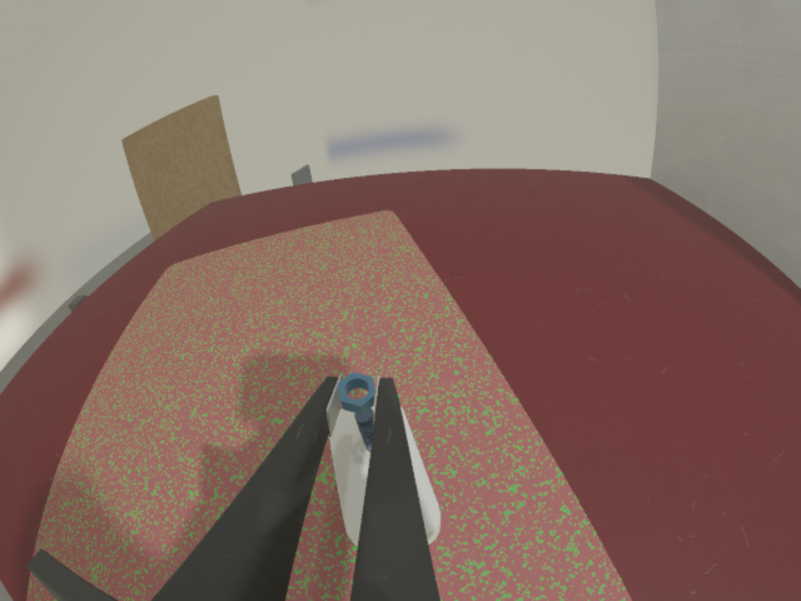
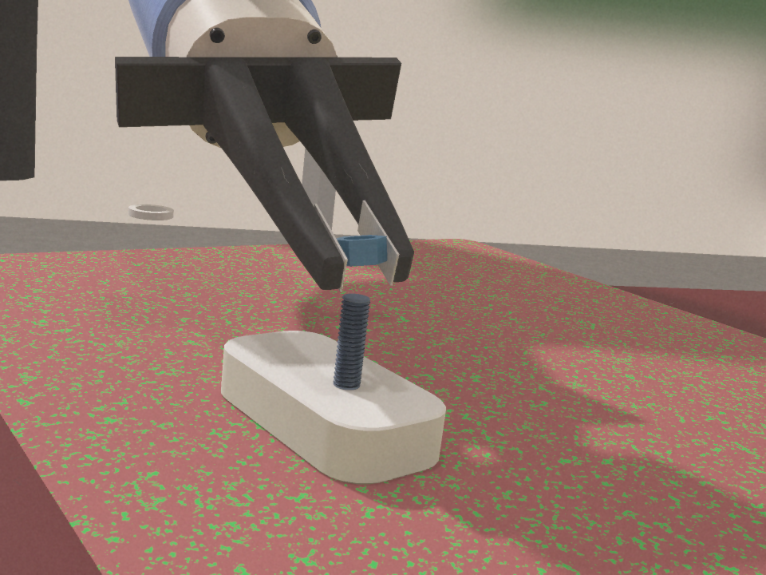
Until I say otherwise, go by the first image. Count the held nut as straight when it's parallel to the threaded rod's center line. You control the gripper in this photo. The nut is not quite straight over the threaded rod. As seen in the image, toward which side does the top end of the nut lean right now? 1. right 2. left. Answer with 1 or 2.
1
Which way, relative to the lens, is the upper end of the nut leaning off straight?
Toward the lens
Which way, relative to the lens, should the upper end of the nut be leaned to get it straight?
Away from the lens
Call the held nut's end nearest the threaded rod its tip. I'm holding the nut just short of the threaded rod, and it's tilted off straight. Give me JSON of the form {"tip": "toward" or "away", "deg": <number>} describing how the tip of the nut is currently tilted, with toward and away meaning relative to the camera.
{"tip": "away", "deg": 10}
